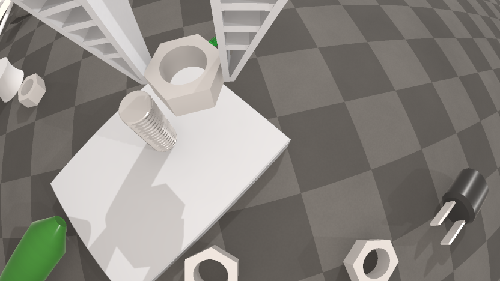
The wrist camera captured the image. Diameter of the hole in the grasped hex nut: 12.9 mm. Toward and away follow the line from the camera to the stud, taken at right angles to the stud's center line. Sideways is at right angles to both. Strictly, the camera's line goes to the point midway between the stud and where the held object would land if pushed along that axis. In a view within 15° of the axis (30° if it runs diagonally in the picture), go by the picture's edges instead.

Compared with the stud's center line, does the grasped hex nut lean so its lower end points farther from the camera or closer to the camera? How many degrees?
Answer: 1° farther
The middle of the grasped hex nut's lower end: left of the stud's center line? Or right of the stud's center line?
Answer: right
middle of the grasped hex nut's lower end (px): [190, 84]
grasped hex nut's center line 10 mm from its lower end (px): [182, 64]
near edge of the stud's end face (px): [141, 119]
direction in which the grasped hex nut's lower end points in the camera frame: [0.00, 0.35, 0.94]
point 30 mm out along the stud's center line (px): [81, 40]
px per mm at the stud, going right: 3.2
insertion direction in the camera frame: [0.01, 0.37, 0.93]
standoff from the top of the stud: 0.4 mm
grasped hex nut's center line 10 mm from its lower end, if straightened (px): [182, 63]
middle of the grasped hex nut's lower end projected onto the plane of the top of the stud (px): [190, 84]
